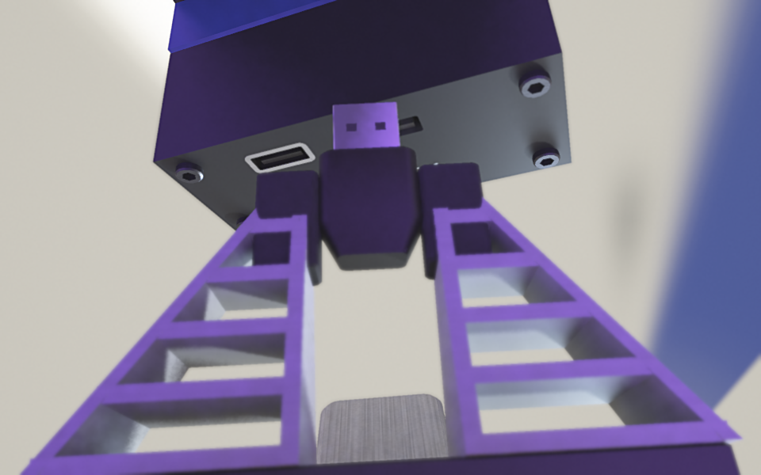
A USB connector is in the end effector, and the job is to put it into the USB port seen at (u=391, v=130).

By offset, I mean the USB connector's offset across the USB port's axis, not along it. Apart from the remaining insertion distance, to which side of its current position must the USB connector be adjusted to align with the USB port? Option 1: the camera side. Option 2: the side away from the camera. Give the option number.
2

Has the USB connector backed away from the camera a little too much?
No

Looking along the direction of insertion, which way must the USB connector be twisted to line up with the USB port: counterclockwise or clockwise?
counterclockwise

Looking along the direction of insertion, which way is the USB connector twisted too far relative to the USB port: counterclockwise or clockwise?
clockwise

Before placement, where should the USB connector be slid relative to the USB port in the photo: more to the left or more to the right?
It should be slid more to the right.

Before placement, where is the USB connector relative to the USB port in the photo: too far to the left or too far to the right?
It's too far to the left.

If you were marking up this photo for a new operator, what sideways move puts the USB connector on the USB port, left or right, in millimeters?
Right, 4.9 mm
